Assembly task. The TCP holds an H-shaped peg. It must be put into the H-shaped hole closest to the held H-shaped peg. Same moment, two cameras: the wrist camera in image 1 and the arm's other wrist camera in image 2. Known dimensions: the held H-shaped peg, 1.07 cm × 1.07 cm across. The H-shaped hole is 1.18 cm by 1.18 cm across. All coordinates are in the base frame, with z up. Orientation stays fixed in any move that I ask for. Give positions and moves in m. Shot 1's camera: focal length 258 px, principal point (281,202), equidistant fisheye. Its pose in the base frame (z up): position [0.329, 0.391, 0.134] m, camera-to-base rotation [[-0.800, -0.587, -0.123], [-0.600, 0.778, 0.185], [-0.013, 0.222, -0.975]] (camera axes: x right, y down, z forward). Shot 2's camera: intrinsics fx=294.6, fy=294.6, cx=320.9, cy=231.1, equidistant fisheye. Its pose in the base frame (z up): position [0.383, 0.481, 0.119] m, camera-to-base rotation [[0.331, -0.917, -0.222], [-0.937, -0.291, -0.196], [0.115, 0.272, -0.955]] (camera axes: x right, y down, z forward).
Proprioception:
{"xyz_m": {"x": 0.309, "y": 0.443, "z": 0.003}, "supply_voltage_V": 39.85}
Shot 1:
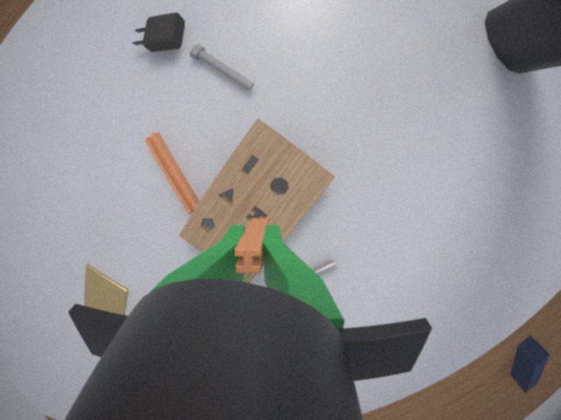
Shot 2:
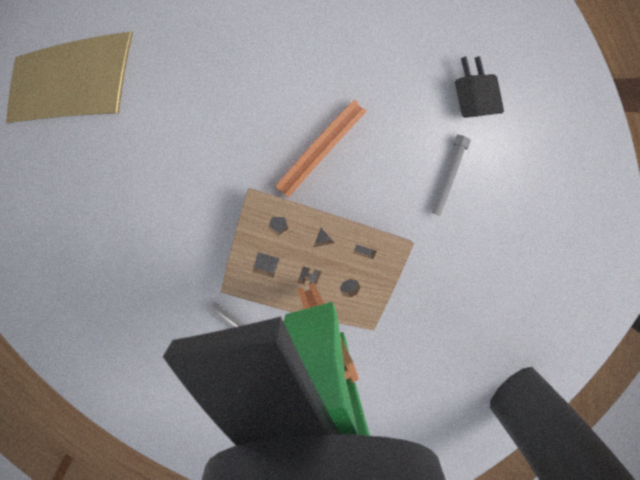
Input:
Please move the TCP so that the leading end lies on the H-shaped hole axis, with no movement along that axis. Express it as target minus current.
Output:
{"x": 0.005, "y": 0.000, "z": 0.000}
